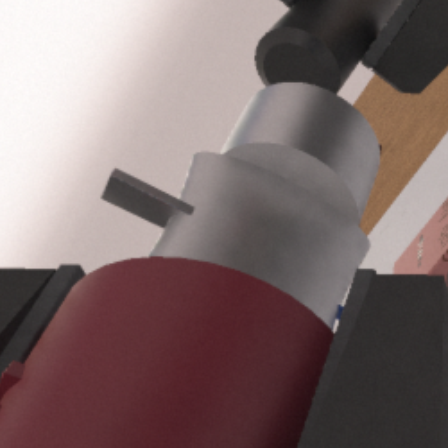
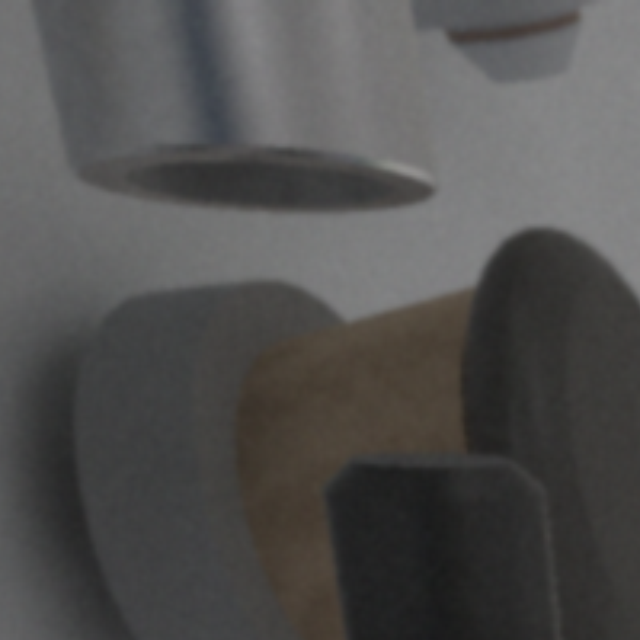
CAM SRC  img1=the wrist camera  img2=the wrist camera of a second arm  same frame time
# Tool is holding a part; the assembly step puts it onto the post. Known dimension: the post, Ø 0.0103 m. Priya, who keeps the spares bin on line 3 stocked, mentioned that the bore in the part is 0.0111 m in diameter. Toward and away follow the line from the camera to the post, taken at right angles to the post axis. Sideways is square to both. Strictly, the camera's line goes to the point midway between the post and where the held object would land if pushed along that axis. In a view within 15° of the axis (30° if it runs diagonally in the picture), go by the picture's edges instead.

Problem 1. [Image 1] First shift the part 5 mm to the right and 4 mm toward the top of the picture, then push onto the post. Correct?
No. That move goes the wrong way. Tilt the part's tail end 9° toward the top of the picture, pivoting on its leading end. Shift the part 5 mm to the left and 4 mm toward the top of the picture. Then slide it straight on.
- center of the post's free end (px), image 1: [294, 73]
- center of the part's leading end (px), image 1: [313, 141]
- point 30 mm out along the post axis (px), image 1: [207, 178]
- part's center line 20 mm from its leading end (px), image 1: [266, 247]
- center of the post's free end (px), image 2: [432, 459]
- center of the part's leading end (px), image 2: [264, 185]
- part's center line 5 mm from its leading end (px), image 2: [242, 70]
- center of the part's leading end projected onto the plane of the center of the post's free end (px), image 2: [306, 454]
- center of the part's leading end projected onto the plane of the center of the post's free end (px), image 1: [340, 102]
